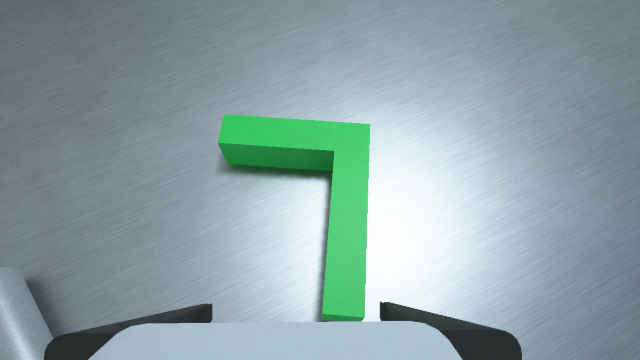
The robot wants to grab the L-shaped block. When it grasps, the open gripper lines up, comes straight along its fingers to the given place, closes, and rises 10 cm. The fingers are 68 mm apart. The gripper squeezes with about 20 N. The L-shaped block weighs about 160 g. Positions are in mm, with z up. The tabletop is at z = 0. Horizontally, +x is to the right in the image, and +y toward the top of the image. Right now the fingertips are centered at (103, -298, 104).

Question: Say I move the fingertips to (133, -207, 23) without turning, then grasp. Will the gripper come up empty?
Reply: No

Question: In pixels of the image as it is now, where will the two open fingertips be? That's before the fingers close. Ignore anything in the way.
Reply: (300, 189) and (397, 188)

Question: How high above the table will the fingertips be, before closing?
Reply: 23 mm
